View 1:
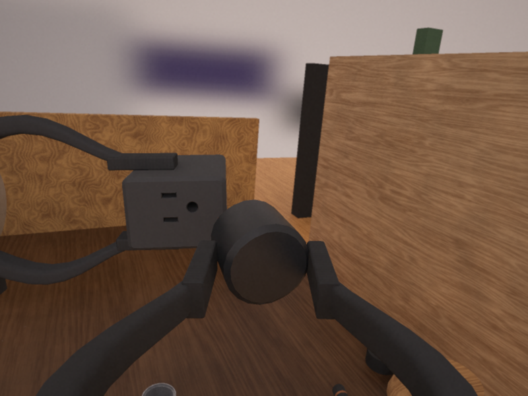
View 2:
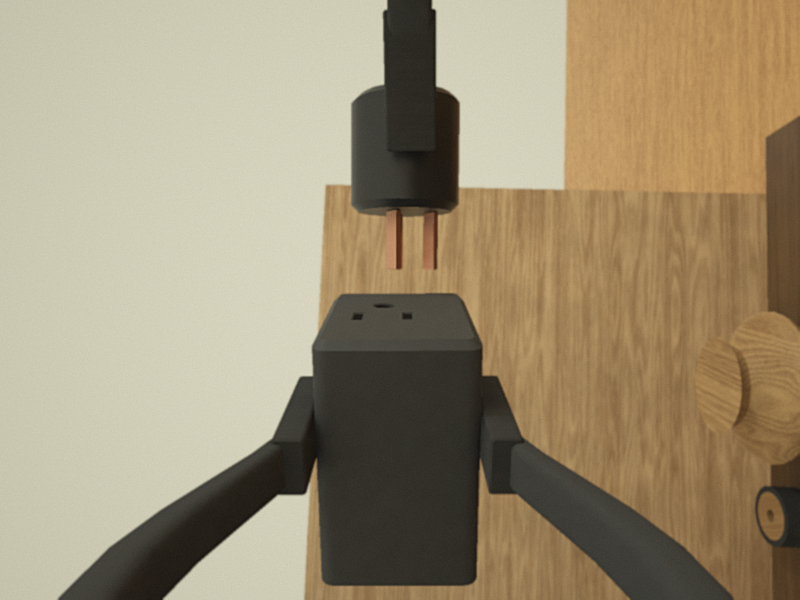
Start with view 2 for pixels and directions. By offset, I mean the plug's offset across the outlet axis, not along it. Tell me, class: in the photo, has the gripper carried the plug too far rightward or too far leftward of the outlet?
It has carried it too far rightward.
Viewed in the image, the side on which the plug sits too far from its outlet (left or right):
Right
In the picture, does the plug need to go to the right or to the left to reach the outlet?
It needs to go to the left.
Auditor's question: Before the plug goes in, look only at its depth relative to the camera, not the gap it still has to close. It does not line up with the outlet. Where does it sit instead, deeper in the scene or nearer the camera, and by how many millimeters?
Deeper in the scene, 28.7 mm
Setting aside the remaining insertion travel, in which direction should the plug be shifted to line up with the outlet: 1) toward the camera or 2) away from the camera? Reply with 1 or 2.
1
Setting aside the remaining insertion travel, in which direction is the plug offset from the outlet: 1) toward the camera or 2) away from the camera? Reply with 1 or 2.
2
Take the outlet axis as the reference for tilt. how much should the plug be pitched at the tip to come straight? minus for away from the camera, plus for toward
-11°
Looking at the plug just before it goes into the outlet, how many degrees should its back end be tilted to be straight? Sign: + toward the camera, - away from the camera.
+11°
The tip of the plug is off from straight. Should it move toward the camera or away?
away
